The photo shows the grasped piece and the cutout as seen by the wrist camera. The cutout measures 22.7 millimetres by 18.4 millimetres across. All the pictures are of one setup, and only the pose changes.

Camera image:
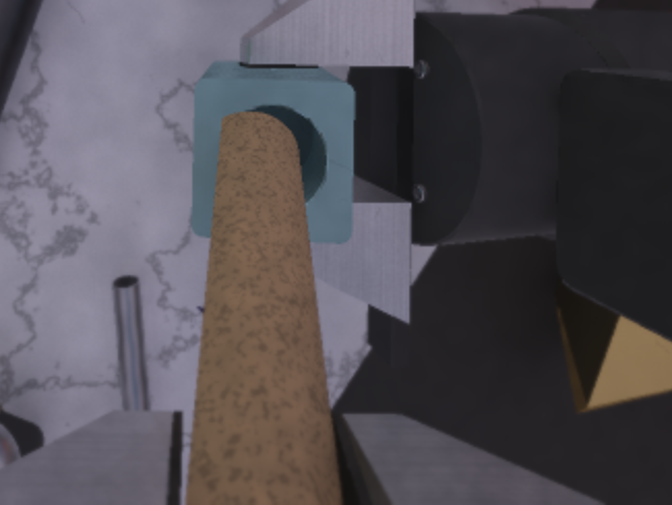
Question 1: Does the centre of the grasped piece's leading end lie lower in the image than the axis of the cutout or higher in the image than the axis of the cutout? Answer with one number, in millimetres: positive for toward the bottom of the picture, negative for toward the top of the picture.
-2.1
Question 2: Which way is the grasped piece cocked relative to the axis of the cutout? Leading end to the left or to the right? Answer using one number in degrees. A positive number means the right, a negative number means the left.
0.8
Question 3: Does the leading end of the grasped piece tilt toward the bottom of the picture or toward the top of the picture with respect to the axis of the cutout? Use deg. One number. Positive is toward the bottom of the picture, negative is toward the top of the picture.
-21.2
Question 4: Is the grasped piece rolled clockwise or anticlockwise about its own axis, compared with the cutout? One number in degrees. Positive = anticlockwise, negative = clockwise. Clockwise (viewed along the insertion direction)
0.0
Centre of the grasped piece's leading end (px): (249, 154)
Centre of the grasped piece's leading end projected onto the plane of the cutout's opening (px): (249, 149)

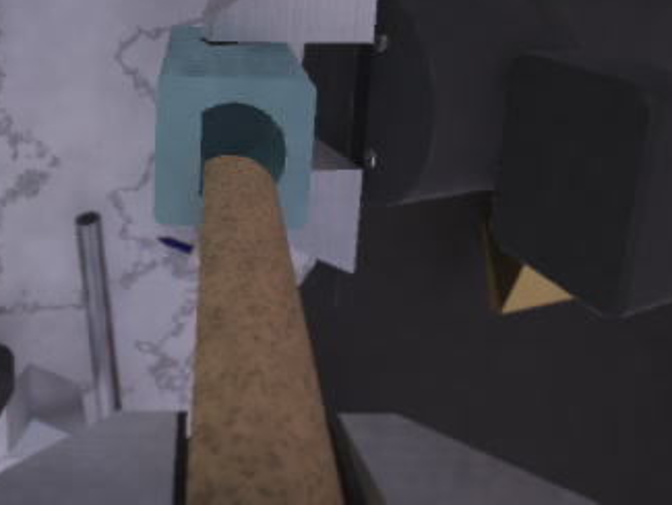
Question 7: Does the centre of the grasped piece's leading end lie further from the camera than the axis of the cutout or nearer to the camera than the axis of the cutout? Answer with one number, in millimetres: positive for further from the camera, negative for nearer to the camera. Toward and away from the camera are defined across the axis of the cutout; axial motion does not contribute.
8.3
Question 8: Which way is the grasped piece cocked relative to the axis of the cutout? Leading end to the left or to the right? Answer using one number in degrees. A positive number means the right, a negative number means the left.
1.5
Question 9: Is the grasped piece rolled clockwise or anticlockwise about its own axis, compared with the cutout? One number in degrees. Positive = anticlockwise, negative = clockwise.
0.8
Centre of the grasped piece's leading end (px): (230, 199)
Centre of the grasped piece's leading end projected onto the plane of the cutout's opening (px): (229, 191)

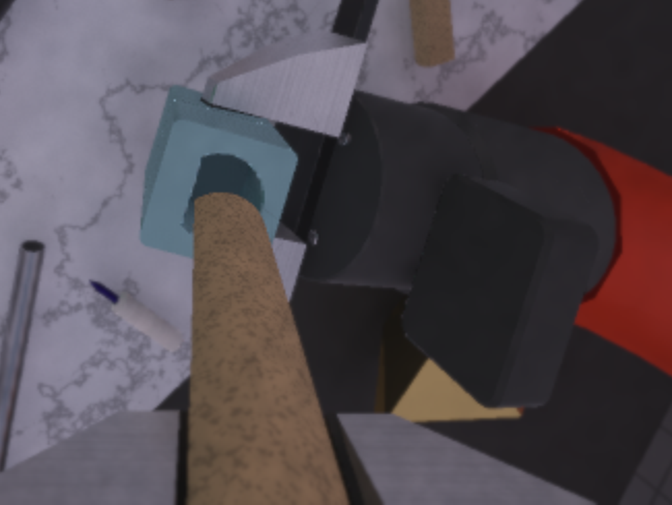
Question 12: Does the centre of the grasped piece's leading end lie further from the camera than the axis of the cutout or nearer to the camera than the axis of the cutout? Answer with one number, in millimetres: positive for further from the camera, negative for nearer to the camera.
-1.3
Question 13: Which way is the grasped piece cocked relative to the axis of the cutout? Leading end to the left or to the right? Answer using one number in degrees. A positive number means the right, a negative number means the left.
3.3
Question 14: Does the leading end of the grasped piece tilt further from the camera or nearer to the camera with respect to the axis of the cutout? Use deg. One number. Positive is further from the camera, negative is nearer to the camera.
2.2
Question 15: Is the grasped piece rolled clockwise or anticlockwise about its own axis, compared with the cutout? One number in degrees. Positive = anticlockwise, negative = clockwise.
15.5
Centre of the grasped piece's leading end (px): (220, 239)
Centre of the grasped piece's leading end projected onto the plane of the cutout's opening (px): (209, 195)

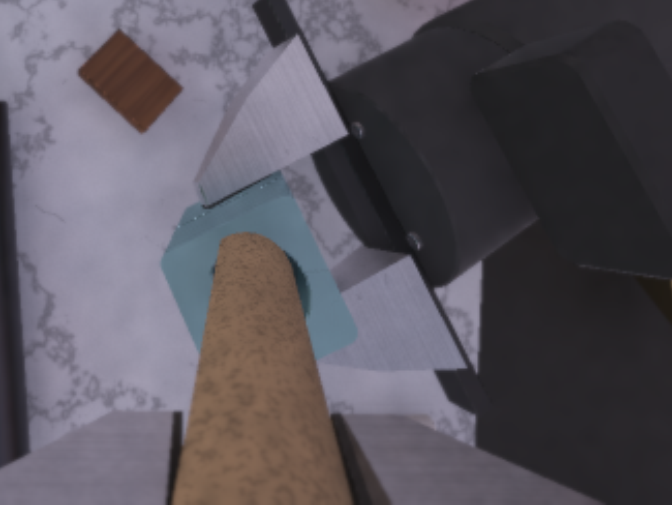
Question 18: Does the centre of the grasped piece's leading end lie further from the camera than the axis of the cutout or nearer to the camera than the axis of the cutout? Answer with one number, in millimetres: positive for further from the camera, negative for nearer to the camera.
-5.4
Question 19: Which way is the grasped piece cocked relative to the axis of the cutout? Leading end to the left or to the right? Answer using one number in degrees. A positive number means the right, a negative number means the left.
0.4
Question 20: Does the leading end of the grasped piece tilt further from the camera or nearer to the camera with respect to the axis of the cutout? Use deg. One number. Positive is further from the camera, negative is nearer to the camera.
0.1
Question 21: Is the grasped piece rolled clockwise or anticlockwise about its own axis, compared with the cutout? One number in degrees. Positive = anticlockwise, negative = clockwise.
-27.1
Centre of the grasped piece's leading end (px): (246, 281)
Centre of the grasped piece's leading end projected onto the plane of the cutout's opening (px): (246, 271)

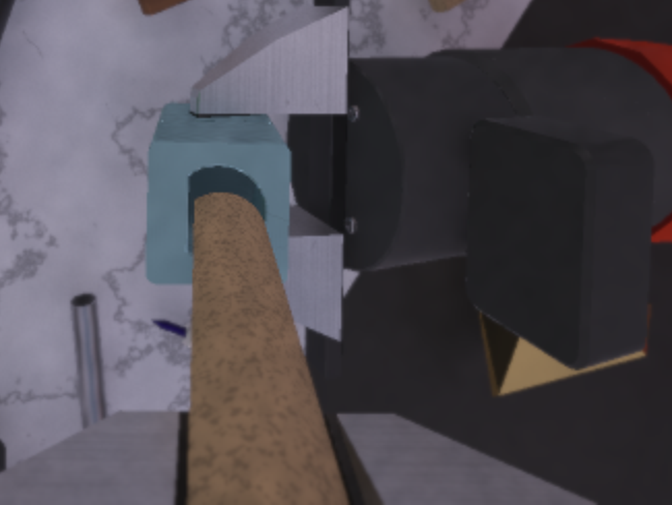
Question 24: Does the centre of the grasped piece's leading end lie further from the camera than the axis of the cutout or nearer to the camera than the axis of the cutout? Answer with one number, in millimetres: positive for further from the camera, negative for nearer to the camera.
0.0
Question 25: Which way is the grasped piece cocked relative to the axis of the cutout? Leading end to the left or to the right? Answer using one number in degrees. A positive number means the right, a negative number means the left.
0.0
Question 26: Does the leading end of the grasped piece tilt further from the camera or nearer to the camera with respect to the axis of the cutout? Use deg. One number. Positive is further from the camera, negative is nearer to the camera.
0.0
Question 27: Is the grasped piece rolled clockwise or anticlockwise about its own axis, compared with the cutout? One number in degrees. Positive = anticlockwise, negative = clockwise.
0.0
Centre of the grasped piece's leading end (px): (220, 239)
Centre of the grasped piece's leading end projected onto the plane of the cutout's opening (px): (218, 214)

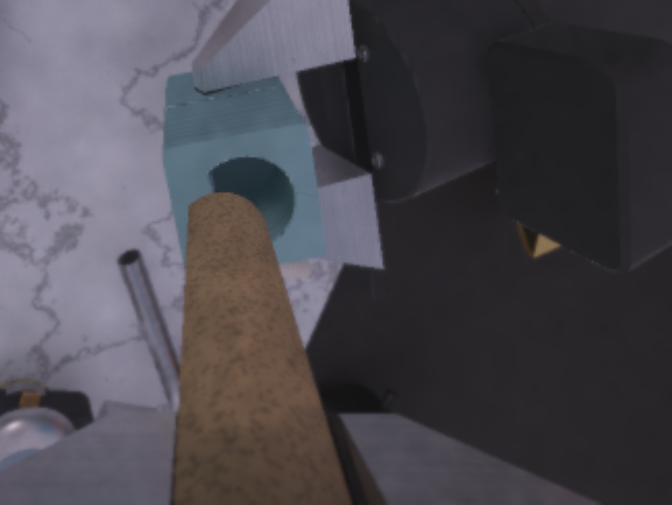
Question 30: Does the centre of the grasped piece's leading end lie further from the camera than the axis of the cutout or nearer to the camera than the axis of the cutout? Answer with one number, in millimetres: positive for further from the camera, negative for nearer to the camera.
0.7
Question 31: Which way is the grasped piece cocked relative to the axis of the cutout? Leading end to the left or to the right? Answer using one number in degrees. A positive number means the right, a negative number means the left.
0.3
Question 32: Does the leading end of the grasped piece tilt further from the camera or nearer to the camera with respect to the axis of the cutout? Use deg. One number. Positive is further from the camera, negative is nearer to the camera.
10.5
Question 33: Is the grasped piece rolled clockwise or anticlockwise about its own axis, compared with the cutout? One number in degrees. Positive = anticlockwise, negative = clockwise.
0.0
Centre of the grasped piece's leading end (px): (221, 239)
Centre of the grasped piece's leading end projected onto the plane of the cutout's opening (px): (218, 211)

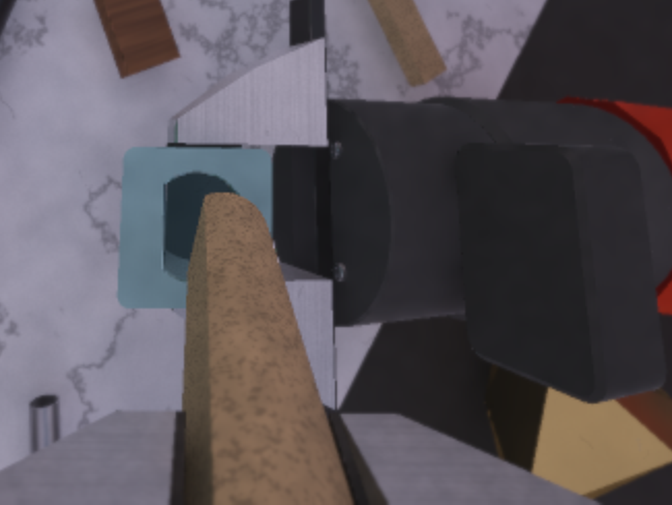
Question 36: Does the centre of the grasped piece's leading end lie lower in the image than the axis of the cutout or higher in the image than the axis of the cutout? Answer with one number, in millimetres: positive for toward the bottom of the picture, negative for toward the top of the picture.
1.9
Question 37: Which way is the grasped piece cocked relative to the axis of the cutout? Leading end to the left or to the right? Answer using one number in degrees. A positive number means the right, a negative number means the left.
1.9
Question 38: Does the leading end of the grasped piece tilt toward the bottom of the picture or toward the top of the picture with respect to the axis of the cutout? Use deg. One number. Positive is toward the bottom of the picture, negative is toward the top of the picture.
-13.6
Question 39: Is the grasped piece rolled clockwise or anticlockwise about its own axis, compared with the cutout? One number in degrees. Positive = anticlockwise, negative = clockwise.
-11.5
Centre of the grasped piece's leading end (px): (222, 239)
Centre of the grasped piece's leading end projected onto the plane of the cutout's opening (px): (220, 235)

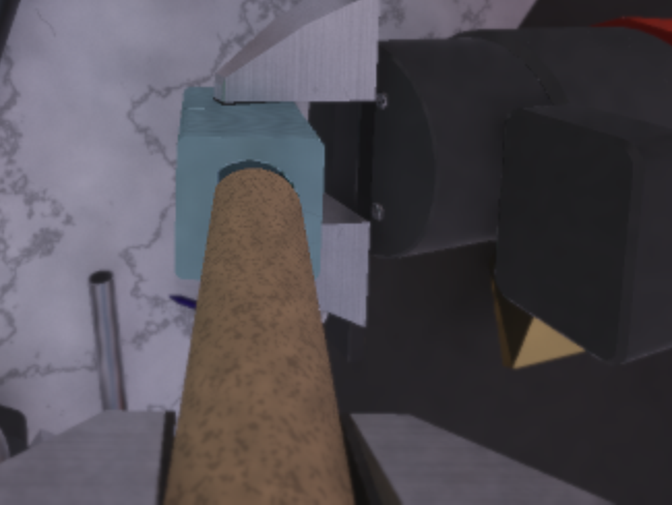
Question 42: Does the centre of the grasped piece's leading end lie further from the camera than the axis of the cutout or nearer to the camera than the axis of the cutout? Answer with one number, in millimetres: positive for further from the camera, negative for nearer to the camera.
-3.5
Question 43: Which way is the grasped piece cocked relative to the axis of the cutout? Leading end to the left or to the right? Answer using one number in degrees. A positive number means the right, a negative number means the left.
5.5
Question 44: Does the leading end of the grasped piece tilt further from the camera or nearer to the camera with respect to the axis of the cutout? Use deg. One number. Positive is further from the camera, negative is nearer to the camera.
-0.8
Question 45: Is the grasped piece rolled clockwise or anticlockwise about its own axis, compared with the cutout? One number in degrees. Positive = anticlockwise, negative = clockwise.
22.6
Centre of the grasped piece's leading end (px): (254, 214)
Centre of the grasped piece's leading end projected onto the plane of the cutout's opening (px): (250, 194)
